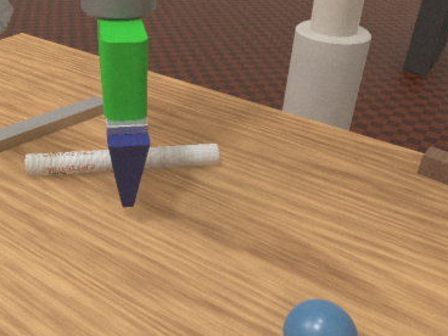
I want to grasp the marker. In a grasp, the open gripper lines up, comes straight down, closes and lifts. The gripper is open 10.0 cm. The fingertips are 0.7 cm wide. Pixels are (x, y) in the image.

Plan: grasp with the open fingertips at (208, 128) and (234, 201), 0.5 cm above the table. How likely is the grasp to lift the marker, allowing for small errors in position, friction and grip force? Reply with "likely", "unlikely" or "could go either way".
could go either way
